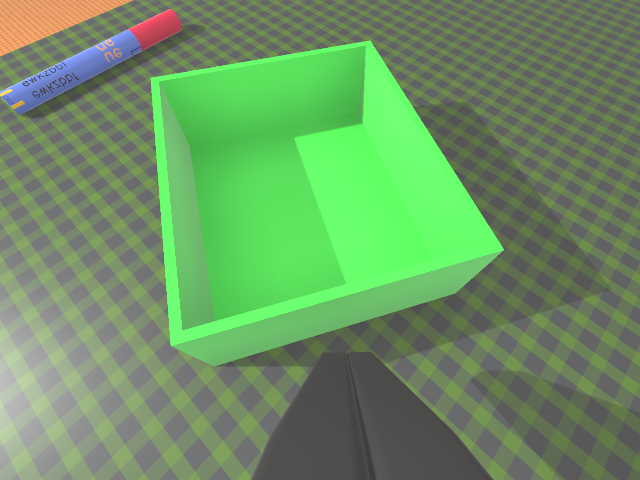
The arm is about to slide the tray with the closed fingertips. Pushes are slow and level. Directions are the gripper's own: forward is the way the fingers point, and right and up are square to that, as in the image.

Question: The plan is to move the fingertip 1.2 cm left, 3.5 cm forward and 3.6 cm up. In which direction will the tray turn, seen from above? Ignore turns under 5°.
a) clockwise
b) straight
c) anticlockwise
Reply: b
